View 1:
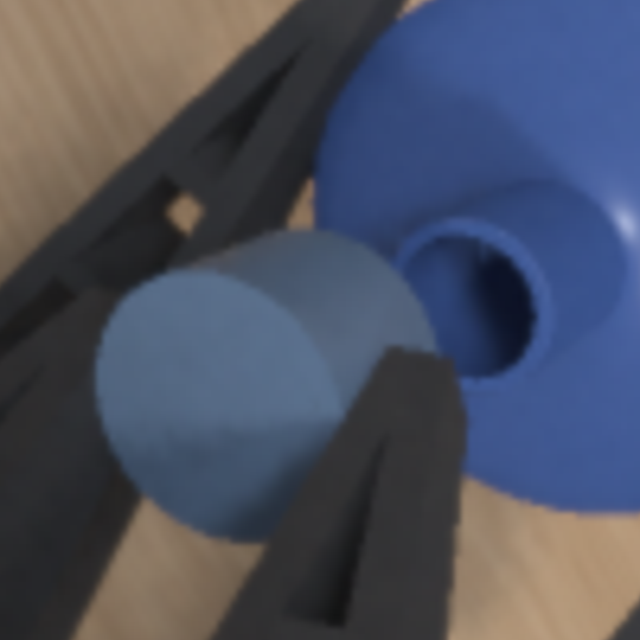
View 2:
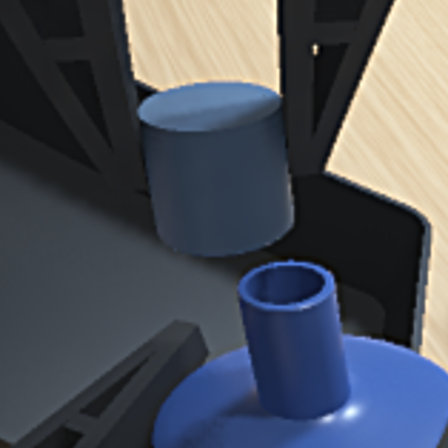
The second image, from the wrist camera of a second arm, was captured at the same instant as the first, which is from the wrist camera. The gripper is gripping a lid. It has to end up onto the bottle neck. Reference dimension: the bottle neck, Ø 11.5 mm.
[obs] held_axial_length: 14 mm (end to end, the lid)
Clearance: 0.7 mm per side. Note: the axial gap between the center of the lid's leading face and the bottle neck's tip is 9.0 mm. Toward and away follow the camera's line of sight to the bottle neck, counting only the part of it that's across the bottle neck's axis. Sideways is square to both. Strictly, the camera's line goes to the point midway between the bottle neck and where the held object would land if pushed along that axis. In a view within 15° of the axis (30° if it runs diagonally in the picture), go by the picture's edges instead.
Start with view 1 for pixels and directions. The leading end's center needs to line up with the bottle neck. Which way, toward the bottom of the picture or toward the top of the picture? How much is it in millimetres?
1.5 mm up

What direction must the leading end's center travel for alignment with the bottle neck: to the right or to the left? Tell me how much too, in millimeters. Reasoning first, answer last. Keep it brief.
Leading end at (323, 352), bottle neck at (466, 307)
Gap along the axis ≈ 9.0 mm
Pushed straight on, it lands at (383, 320)
Its miss has a component of 84.1 px to the left
Scale that way ≈ 14.57 px/mm
Offset = 84.1 / 14.57 = 5.8 mm
Answer: 5.8 mm right

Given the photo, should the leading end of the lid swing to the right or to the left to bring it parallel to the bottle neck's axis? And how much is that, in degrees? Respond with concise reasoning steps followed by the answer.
Leading end at (323, 352)
10 mm back along its center line: (246, 393)
If it were straight, that would be at (247, 393)
The difference has a component of 1.2 px to the left
At about 15.86 px/mm, that's 1.2 / 15.86 = 0.1 mm
Its back end leans asin(0.1 / 10) = 1° that way, so its leading end points to the right
Answer: 1° left
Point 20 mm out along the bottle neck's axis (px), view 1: (331, 385)
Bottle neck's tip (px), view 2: (285, 284)
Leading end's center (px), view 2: (225, 224)
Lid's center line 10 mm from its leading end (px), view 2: (213, 137)
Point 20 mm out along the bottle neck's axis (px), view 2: (263, 118)
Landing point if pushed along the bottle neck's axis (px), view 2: (238, 297)
